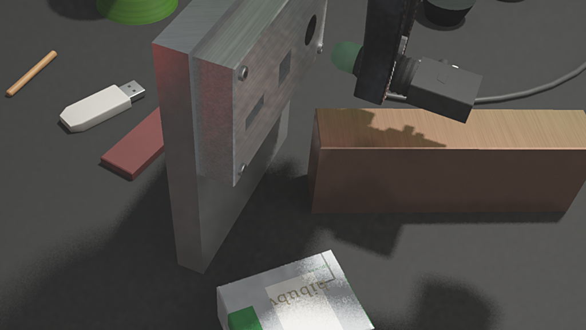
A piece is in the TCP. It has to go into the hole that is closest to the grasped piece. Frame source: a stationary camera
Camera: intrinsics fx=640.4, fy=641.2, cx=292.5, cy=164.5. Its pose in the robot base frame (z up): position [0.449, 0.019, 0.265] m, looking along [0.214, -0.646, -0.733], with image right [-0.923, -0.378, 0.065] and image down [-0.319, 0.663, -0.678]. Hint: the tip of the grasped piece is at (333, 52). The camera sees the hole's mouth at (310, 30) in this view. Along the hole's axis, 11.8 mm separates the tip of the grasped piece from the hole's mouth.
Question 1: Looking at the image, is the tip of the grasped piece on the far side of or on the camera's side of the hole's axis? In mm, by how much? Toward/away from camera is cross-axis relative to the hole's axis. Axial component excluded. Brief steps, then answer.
Tip at (333, 52), hole at (310, 30)
Gap along the axis ≈ 11.8 mm
Pushed straight in, it lands at (309, 44)
Its miss has a component of 2.9 px away from the camera
Scale that way ≈ 0.54 px/mm
Offset = 2.9 / 0.54 = 5.4 mm
Final answer: far side, 5.4 mm
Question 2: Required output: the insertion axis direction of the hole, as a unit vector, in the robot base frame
[1.00, 0.00, 0.00]
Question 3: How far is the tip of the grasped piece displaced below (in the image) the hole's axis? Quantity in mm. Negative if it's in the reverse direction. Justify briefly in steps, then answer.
Tip at (333, 52), hole at (310, 30)
Gap along the axis ≈ 11.8 mm
Pushed straight in, it lands at (309, 44)
Its miss has a component of 14.4 px down in the image
Scale that way ≈ 2.24 px/mm
Offset = 14.4 / 2.24 = 6.4 mm
Final answer: 6.4
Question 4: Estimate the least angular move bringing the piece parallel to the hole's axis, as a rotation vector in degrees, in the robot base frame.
[0, 2, 0]
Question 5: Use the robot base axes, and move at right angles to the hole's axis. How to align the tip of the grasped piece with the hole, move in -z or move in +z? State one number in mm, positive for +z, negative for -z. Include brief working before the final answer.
Move down in the image ≈ -6.4 mm, along [0.00, 0.60, -0.80]
Move away from the camera ≈ -5.3 mm, along [0.00, -0.80, -0.60]
z: -6.4 × -0.8 + -5.3 × -0.6 = 8.3 mm
Final answer: 8.3
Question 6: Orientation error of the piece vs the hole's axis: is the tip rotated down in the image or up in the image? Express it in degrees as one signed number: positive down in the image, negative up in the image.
-2
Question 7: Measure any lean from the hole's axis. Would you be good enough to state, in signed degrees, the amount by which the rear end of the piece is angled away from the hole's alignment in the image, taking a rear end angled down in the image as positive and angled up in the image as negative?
+2°
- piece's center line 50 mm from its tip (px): (438, 87)
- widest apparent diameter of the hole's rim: 31 px
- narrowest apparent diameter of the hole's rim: 8 px
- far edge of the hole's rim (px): (314, 31)
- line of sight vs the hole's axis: 76°
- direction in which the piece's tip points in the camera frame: [-0.92, -0.35, 0.18]
